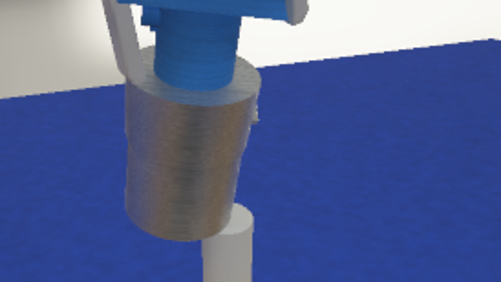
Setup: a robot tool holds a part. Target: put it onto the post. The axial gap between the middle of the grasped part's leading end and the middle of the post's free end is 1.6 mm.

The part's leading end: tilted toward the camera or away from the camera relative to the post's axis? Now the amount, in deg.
0 degrees
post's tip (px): (227, 214)
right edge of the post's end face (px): (248, 214)
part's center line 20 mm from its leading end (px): (187, 122)
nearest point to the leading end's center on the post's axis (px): (227, 208)

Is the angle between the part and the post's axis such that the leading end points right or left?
left
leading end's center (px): (178, 208)
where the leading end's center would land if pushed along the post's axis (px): (178, 214)
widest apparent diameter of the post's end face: 43 px
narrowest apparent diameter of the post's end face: 26 px
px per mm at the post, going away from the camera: 2.9
